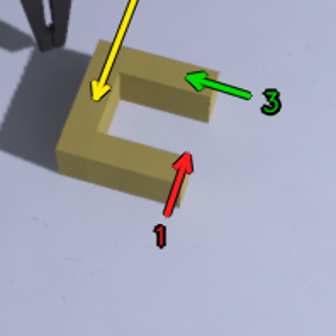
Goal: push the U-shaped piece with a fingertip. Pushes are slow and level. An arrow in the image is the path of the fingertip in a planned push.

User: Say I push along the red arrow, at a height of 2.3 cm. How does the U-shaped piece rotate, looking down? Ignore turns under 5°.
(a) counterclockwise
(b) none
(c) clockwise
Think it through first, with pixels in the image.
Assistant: The push goes from (167, 214) to (187, 155).
In the image, it goes mostly up.
The center of mass is at (129, 120). Projected to the push's height, it's at (129, 112).
The push's line passes right of the center of mass.
Pushing up, right of the center of mass, turns it counterclockwise.
Answer: a
